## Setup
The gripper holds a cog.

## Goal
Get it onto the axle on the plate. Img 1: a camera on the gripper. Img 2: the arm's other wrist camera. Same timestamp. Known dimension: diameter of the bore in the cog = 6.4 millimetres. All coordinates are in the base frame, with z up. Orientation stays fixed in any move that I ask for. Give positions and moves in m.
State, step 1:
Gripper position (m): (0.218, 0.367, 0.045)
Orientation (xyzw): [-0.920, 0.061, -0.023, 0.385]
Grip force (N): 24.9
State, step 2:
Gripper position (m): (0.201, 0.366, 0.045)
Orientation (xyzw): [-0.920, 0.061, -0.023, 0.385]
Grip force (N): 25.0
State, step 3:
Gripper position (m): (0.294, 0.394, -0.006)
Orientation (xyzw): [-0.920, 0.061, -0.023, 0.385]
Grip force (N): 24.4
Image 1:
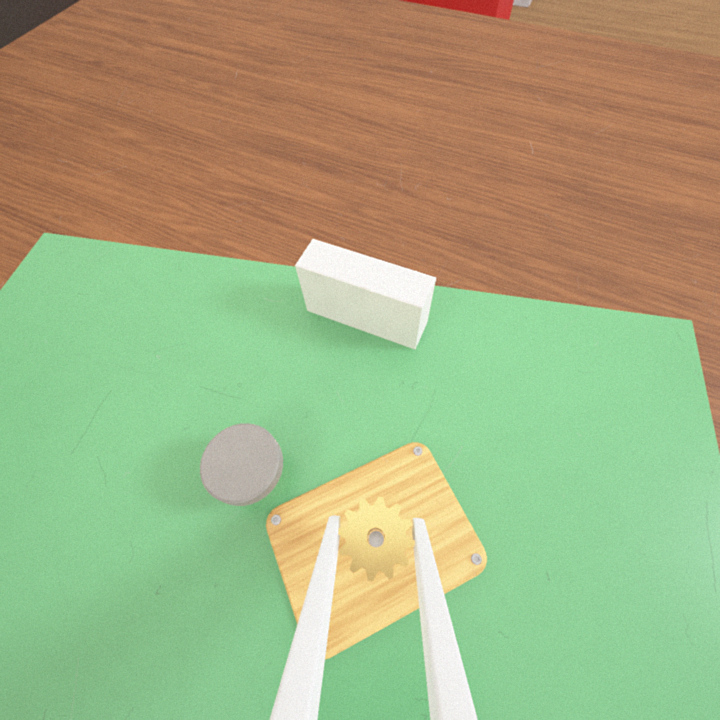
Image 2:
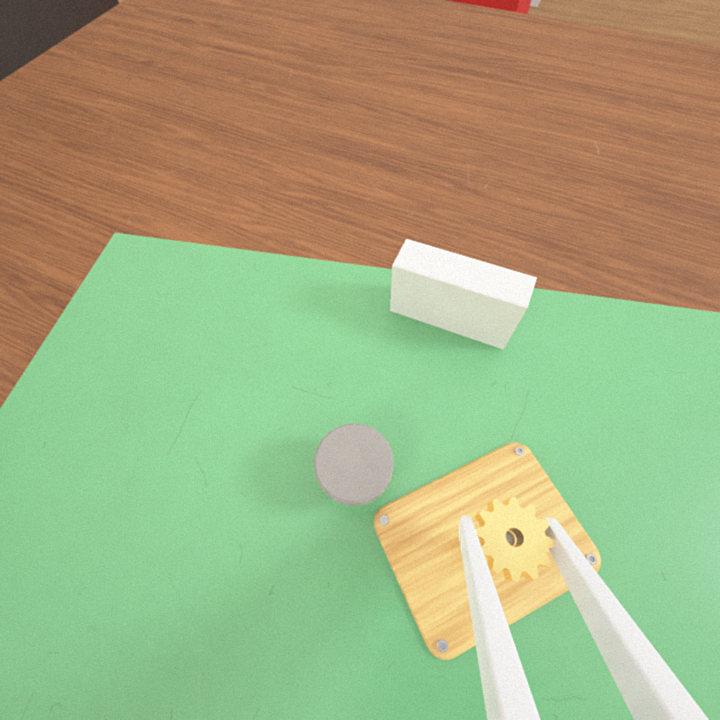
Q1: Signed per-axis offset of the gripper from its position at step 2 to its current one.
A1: (0.093, 0.028, -0.051)
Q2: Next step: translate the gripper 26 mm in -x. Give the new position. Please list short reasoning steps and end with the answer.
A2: Now at (0.294, 0.394, -0.006)
Move by (-0.026, 0.000, 0.000)
x: 0.294 - 0.026 = 0.268
y: 0.394 + 0.000 = 0.394
z: -0.006 + 0.000 = -0.006
Answer: (0.268, 0.394, -0.006)
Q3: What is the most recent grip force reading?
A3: 24.4 N
